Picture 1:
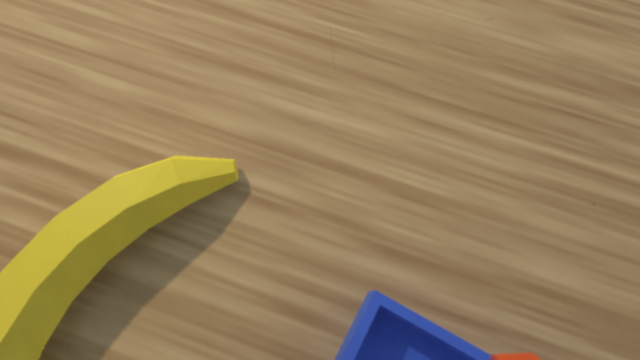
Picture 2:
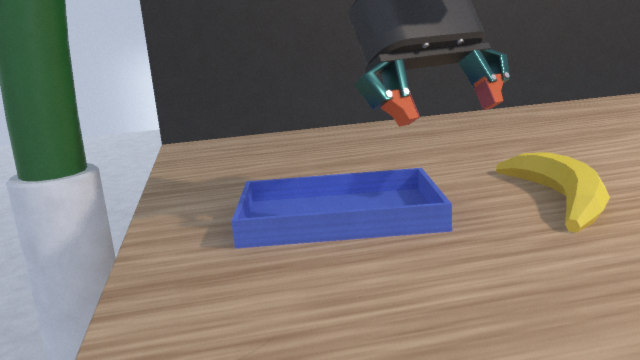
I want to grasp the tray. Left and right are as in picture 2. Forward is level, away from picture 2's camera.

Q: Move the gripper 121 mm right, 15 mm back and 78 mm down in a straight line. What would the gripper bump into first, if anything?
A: The banana
